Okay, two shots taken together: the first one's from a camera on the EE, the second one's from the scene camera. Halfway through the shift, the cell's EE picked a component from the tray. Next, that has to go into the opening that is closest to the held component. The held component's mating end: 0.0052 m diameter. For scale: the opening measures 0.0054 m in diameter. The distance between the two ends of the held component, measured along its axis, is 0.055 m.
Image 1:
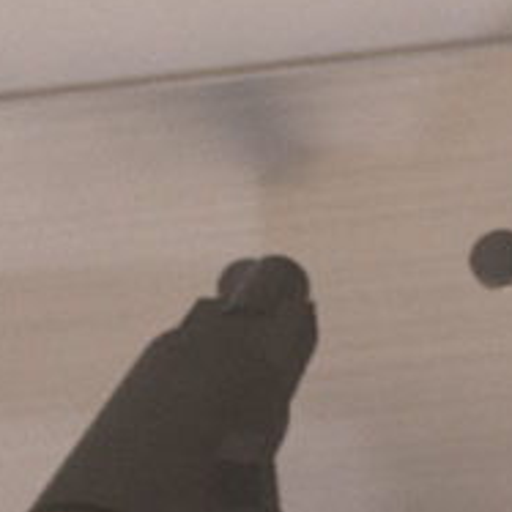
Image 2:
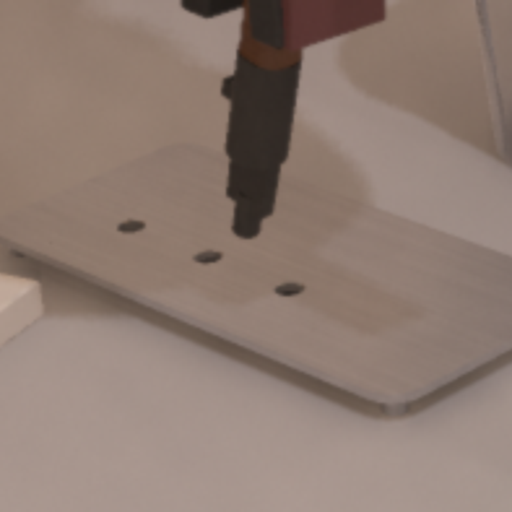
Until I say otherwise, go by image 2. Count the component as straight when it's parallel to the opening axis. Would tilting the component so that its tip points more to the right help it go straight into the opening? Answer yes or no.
yes
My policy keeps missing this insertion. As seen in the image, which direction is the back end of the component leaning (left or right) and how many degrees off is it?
Right, 10 degrees
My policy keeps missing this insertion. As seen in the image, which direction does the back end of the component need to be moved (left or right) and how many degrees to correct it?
Left, 10 degrees
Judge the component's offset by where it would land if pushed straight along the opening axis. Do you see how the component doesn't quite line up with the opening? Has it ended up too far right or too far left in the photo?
It's ended up too far left.
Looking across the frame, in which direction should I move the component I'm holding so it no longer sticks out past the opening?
To the right.
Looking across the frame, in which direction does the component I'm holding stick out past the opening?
To the left.
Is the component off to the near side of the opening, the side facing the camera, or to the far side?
near
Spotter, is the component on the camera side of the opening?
Yes
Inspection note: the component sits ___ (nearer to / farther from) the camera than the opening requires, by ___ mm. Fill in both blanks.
Nearer to, 2 mm
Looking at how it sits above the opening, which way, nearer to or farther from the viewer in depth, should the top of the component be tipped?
Away from the viewer
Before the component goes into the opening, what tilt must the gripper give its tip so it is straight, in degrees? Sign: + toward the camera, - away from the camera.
+12°
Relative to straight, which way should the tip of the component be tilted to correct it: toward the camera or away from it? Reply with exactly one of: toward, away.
toward
